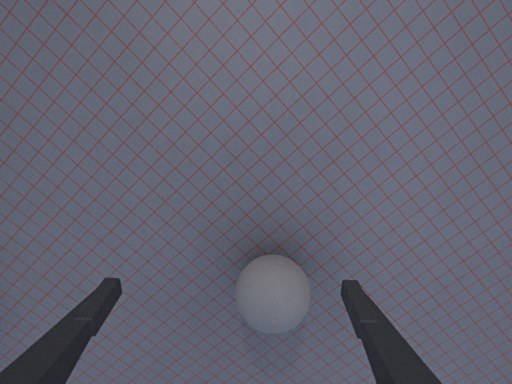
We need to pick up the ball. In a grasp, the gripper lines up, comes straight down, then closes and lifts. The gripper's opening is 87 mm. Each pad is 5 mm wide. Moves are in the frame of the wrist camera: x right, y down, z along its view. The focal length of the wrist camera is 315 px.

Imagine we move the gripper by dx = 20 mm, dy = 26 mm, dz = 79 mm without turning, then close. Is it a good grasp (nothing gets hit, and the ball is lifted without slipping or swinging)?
Yes

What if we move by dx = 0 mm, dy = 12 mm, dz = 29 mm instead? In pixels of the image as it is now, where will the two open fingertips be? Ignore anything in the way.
(147, 292) and (324, 294)

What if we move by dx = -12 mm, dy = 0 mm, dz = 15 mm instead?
(108, 275) and (303, 277)
